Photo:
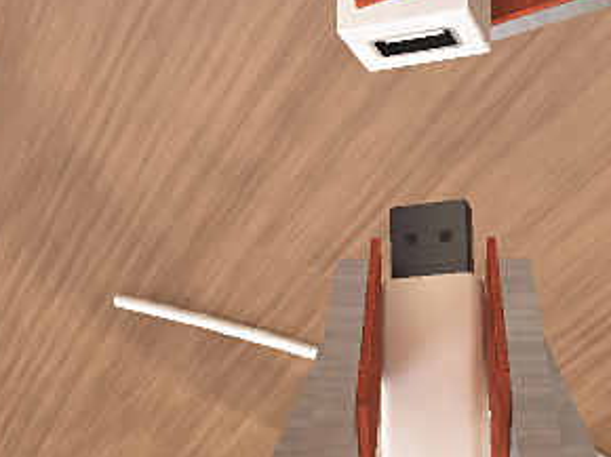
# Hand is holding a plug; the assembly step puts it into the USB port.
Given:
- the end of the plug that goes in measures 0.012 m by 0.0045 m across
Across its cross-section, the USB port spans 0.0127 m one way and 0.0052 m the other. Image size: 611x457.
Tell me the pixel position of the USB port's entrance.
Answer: (415, 43)
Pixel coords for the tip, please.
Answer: (431, 207)
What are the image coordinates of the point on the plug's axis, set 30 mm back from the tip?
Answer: (435, 400)
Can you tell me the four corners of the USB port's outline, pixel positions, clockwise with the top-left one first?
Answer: (372, 42), (448, 29), (458, 44), (383, 57)
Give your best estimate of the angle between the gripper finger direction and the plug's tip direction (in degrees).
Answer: 40°
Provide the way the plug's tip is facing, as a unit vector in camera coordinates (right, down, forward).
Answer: [-0.01, -0.96, 0.30]
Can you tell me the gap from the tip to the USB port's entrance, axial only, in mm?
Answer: 27 mm
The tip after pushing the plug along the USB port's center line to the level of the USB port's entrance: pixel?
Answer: (430, 47)
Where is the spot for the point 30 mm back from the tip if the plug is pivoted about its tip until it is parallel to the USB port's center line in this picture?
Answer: (431, 401)
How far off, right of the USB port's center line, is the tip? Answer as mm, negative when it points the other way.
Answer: +2
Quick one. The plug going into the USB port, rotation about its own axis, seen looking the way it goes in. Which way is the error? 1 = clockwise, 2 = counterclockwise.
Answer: 1
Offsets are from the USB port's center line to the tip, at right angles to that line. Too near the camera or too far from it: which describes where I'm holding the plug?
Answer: Too far from it.
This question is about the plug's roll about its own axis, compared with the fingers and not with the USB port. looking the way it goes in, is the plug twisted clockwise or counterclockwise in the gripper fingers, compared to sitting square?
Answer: counterclockwise
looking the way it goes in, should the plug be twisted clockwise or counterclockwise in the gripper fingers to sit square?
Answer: clockwise
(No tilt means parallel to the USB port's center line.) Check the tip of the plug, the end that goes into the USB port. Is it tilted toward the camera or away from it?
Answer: Away from it
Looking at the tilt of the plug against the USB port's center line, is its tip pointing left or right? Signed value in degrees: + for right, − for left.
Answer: -1
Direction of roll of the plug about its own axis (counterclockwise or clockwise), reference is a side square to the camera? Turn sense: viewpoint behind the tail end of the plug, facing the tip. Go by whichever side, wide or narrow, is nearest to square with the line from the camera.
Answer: Counterclockwise
